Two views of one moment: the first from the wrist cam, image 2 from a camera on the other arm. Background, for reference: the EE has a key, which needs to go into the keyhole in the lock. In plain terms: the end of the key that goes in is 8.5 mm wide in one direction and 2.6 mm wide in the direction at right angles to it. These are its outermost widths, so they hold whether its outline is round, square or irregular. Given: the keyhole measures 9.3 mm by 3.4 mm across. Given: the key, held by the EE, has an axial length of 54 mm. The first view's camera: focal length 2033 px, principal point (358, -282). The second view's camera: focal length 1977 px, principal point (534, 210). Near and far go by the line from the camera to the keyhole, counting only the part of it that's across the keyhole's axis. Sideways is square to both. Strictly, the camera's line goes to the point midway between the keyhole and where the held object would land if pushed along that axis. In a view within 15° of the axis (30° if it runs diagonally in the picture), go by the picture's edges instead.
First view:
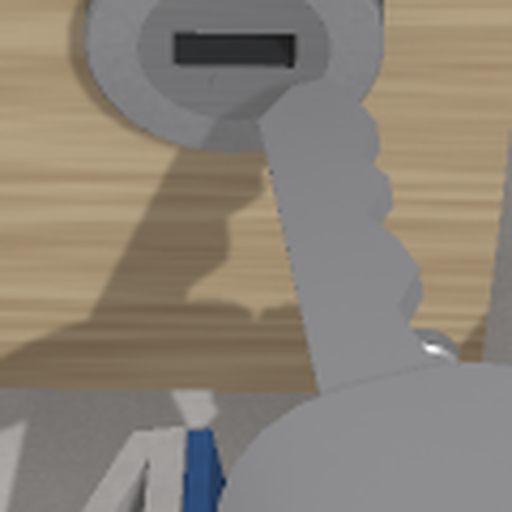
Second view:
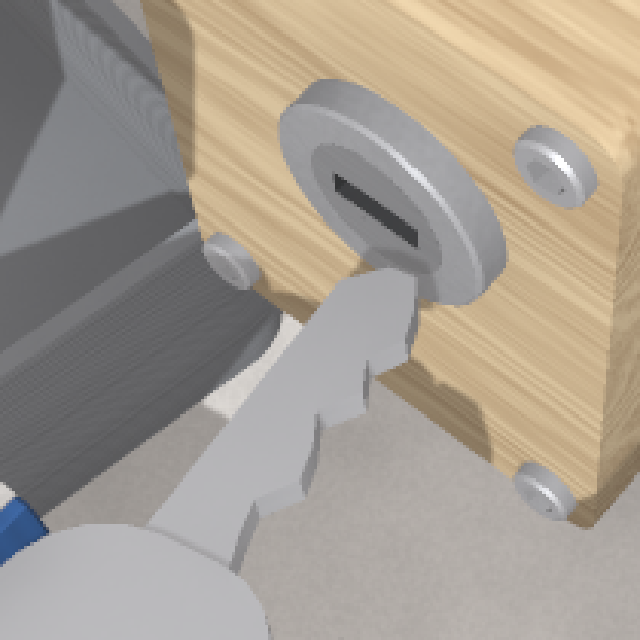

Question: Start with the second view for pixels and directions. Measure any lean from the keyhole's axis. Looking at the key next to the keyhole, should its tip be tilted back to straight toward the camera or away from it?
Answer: Its tip should be tilted back toward the camera.
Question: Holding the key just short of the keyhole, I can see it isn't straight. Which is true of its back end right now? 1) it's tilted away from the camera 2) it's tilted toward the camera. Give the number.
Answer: 2
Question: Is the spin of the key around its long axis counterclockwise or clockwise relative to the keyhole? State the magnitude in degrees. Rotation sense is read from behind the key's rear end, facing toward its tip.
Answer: counterclockwise, 10 degrees
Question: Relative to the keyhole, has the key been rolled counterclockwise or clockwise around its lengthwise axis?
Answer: counterclockwise
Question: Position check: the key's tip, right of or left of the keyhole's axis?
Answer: right
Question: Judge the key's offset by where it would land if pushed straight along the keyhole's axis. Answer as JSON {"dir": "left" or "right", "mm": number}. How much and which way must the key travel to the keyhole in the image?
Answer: {"dir": "left", "mm": 5.9}
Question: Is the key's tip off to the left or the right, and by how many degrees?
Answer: The left, 5°
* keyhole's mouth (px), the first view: (234, 49)
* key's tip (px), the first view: (311, 95)
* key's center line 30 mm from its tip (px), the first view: (390, 395)
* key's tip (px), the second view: (404, 282)
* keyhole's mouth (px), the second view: (376, 210)
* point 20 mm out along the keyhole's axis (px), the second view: (211, 375)
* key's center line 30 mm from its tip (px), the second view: (194, 558)
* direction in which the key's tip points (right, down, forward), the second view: [0.49, -0.66, 0.57]
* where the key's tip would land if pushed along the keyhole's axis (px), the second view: (429, 256)
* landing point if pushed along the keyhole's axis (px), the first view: (311, 65)
